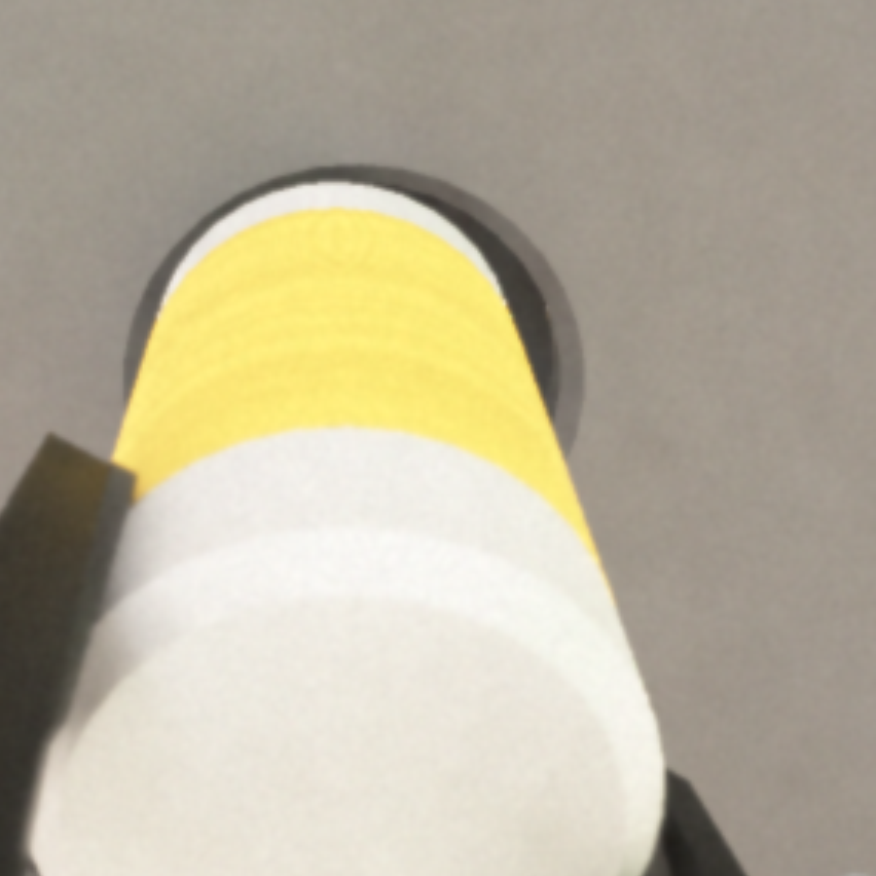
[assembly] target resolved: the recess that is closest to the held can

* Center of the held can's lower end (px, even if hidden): (334, 352)
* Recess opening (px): (354, 395)
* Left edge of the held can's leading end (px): (182, 358)
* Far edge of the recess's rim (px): (360, 577)
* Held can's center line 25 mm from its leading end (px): (337, 483)
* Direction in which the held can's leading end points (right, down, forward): [-0.02, -0.45, 0.89]
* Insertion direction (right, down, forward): [-0.02, -0.45, 0.89]
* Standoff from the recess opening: 0.2 mm
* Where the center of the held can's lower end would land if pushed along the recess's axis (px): (334, 351)
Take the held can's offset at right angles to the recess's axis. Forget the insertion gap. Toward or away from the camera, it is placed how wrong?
Too much toward the camera
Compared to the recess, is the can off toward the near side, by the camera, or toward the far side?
Toward the near side, 4.0 mm.
